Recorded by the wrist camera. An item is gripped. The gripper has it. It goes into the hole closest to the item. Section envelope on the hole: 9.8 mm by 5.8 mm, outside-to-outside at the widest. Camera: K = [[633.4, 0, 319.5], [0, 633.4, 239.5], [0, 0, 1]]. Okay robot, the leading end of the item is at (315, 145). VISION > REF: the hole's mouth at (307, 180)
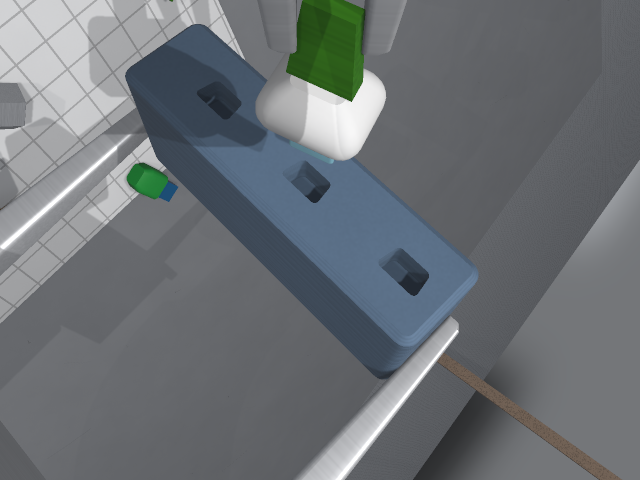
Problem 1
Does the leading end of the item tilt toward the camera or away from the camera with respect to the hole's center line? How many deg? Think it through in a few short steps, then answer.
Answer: Leading end at (315, 145)
30 mm back along its center line: (329, 36)
If it were straight, that would be at (322, 34)
The difference has a component of 1.7 px toward the camera
At about 5.59 px/mm, that's 1.7 / 5.59 = 0.3 mm
Its back end leans asin(0.3 / 30) = 1° that way, so its leading end points away from the camera
=> away, 1 deg
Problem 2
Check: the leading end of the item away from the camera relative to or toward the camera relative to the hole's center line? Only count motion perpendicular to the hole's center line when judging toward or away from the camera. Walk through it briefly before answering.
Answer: Leading end at (315, 145), hole at (307, 180)
Gap along the axis ≈ 11.5 mm
Pushed straight in, it lands at (313, 174)
Its miss has a component of 5.5 px away from the camera
Scale that way ≈ 4.36 px/mm
Offset = 5.5 / 4.36 = 1.3 mm
=> away
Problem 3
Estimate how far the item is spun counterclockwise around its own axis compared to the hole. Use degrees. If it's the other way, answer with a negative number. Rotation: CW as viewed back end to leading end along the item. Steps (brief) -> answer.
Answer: Across its leading end, its midline runs from (295, 135) to (336, 154)
Matched to the hole, that would run from (299, 130) to (331, 159)
So it's rolled about 20° counterclockwise
=> 20
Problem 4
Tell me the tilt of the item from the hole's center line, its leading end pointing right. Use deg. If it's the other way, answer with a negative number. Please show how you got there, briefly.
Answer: Leading end at (315, 145)
30 mm back along its center line: (329, 36)
If it were straight, that would be at (322, 34)
The difference has a component of 7.7 px right
At about 7.02 px/mm, that's 7.7 / 7.02 = 1.1 mm
Its back end leans asin(1.1 / 30) = 2° that way, so its leading end points left
=> -2
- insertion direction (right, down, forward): [-0.04, 0.39, 0.92]
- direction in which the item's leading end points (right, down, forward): [-0.07, 0.38, 0.92]
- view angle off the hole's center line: 28 deg
